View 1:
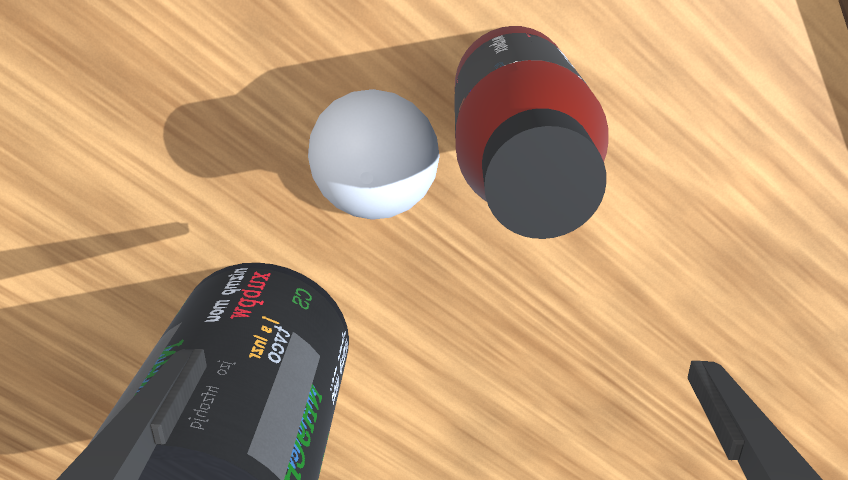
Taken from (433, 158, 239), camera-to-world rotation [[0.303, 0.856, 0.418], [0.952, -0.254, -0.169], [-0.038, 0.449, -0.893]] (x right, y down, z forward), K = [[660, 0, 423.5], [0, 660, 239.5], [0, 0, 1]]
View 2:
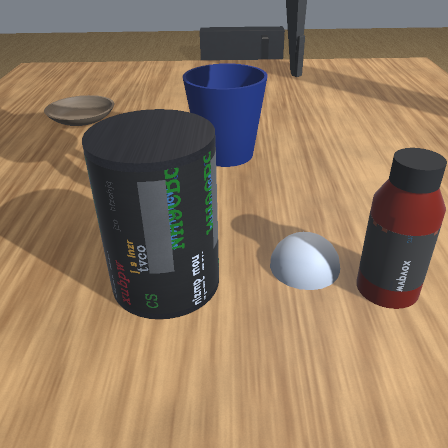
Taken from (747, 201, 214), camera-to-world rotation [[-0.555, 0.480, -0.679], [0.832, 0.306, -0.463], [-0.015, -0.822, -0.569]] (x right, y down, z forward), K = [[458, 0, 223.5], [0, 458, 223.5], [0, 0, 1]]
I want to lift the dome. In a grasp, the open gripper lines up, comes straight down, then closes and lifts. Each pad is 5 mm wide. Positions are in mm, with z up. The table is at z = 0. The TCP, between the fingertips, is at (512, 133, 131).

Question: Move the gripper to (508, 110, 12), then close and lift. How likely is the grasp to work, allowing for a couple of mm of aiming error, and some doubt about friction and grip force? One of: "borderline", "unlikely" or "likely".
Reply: borderline

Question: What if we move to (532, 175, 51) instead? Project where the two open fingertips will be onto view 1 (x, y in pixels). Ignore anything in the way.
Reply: (437, 223) and (753, 228)

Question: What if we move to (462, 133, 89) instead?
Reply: (170, 78) and (599, 81)

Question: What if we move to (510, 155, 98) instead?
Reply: (327, 248) and (737, 255)

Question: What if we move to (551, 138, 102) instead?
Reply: (322, 401) and (693, 411)

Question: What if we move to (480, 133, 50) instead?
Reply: (250, 107) and (584, 110)

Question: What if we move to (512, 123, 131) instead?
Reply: (165, 367) and (641, 378)

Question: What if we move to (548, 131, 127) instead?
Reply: (273, 467) and (695, 479)
